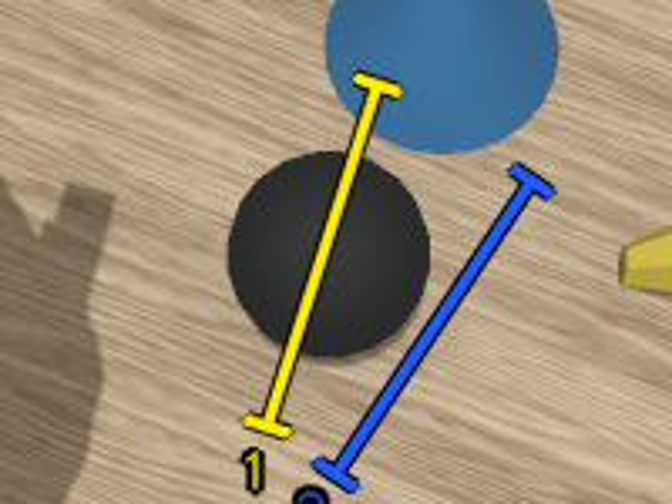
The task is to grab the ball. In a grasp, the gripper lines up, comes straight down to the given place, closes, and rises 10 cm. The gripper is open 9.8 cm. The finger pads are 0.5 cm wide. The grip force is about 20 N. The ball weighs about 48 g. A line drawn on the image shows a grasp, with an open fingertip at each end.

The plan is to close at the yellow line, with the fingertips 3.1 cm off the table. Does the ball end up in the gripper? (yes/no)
yes
